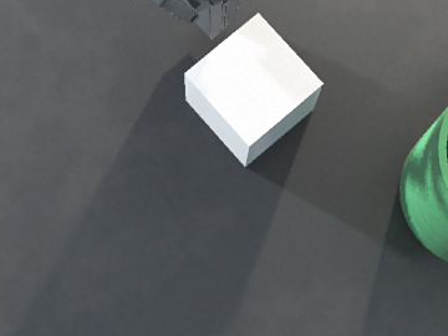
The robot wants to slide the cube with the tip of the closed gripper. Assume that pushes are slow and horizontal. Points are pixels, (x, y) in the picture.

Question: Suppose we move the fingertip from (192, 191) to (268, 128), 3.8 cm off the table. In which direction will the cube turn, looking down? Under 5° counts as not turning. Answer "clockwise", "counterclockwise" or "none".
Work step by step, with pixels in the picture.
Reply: In the picture, it goes mostly right.
The center of mass is at (251, 92). Projected to the push's height, it's at (252, 84).
The push's line passes below the center of mass.
Pushing right, below the center of mass, turns it counterclockwise.
Answer: counterclockwise
